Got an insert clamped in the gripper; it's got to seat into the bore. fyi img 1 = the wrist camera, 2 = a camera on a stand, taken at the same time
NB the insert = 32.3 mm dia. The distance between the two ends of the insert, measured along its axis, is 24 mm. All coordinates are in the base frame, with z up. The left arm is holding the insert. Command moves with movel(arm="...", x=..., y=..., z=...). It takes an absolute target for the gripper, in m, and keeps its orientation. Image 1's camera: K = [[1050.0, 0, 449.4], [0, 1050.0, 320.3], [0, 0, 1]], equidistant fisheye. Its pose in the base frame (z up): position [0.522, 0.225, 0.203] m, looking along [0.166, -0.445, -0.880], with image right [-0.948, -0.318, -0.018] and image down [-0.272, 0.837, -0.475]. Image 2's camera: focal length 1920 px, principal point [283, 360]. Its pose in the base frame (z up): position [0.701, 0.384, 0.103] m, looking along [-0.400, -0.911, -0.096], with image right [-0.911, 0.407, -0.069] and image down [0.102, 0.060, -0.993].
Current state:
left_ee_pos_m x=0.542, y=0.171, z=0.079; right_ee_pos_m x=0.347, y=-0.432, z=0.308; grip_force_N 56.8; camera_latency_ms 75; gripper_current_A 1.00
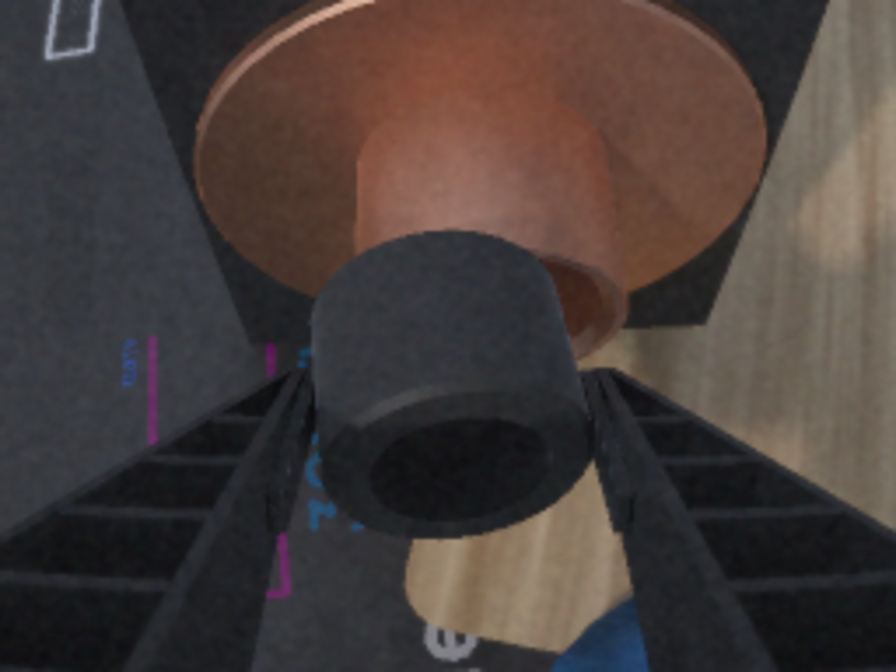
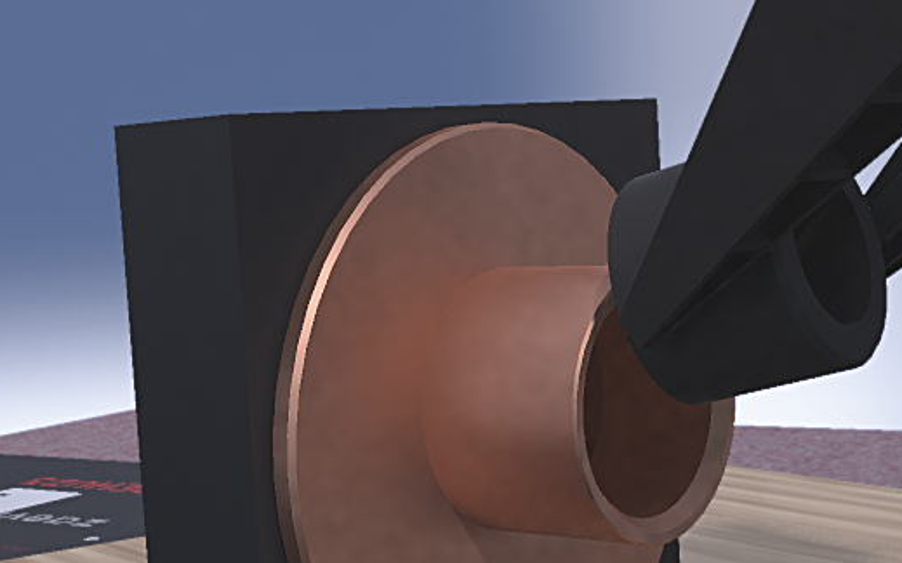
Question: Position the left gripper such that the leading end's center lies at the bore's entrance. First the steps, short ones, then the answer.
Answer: Now at x=0.542, y=0.171, z=0.079
Move by x=-0.005, y=-0.011, z=-0.017
x: 0.542 - 0.005 = 0.537
y: 0.171 - 0.011 = 0.160
z: 0.079 - 0.017 = 0.062
So: movel(arm="left", x=0.537, y=0.160, z=0.062)
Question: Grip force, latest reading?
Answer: 56.8 N
